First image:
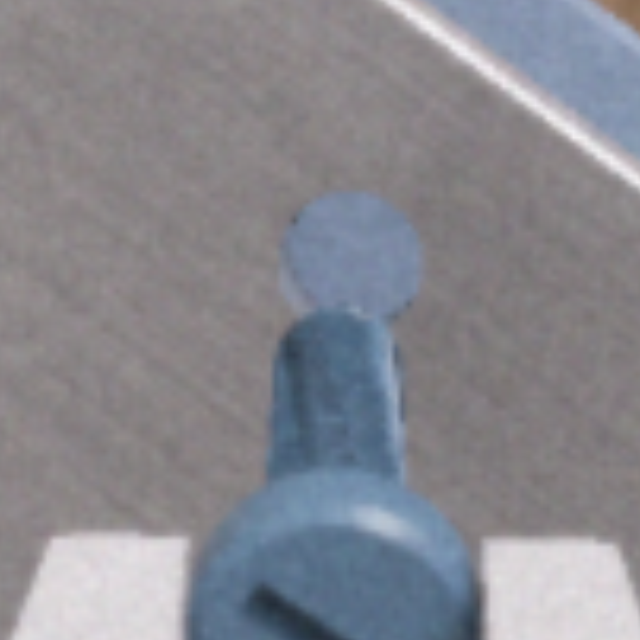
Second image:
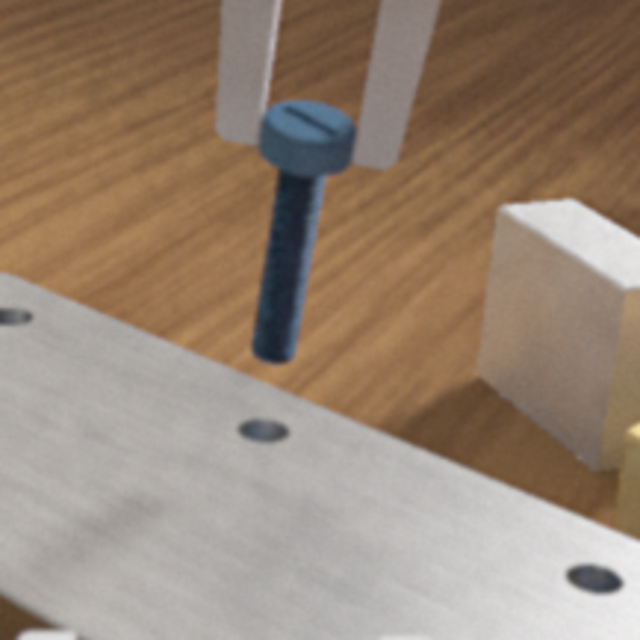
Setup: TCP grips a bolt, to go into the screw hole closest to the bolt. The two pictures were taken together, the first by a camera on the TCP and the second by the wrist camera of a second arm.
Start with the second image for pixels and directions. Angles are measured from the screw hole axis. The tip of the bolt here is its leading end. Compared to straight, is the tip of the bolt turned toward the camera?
No

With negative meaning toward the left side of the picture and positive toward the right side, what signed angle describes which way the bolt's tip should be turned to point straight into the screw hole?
+5°

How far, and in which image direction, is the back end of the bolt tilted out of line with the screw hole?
5° to the right

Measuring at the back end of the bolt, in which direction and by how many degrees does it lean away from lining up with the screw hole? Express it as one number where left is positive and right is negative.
-5°

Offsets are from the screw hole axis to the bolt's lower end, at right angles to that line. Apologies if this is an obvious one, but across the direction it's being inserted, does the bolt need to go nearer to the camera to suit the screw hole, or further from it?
further

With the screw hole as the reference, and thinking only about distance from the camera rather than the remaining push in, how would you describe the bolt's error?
Closer to the camera than the target
